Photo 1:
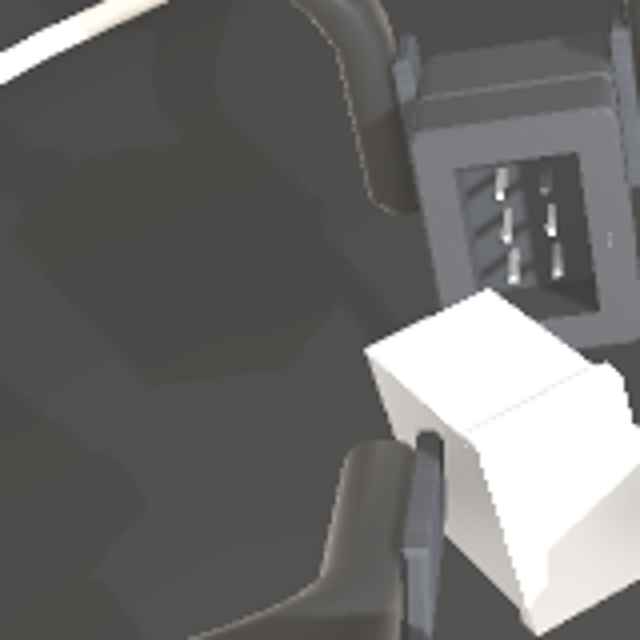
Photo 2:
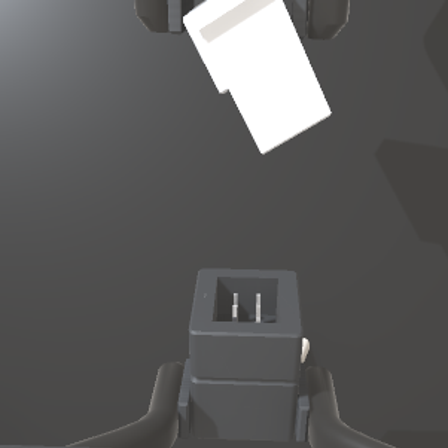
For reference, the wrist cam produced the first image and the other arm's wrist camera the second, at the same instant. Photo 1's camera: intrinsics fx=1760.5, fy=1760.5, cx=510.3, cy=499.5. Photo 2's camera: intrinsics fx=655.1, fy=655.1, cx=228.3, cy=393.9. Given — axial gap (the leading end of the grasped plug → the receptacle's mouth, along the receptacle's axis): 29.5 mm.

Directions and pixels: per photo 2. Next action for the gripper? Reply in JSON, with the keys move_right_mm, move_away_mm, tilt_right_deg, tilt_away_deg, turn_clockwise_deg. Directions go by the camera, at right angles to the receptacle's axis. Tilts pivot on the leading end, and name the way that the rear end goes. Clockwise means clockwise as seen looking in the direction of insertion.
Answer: {"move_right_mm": -5.6, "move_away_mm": -0.2, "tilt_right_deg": 30, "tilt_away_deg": -2, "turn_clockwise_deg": 6}
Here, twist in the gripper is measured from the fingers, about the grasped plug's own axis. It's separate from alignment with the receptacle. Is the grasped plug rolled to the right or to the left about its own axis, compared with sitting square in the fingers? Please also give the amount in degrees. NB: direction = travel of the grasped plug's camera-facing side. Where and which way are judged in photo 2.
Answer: 16° right
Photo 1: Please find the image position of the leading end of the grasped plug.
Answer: (452, 400)
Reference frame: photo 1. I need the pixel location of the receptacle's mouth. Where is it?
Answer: (528, 242)
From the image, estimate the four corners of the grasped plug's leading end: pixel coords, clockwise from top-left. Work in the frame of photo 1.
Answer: (363, 348), (486, 287), (533, 448), (419, 508)
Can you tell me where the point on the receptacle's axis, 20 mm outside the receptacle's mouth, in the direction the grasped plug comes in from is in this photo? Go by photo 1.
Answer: (524, 337)
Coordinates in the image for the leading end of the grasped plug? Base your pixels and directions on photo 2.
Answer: (289, 125)
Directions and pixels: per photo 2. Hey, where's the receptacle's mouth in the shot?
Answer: (247, 298)
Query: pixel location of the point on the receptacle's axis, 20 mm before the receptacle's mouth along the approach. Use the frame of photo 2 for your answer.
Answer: (250, 187)
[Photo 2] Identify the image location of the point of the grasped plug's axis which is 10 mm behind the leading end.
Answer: (258, 60)
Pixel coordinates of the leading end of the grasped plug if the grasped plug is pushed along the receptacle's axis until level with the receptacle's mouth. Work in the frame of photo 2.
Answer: (278, 299)
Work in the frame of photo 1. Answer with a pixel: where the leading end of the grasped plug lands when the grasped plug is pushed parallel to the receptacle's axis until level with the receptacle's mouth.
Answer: (469, 250)
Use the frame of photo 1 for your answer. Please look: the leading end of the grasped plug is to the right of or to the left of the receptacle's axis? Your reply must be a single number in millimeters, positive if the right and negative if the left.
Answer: -5.4
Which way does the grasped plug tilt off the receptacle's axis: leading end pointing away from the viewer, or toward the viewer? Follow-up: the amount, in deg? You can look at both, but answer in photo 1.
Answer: 5° away
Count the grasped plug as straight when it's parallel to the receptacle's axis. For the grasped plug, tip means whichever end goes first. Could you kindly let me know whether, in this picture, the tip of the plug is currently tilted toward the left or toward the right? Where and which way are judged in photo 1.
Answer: The tip is tilted toward the left.
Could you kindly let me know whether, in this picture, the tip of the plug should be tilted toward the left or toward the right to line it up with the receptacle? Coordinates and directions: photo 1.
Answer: The tip should be tilted toward the right.
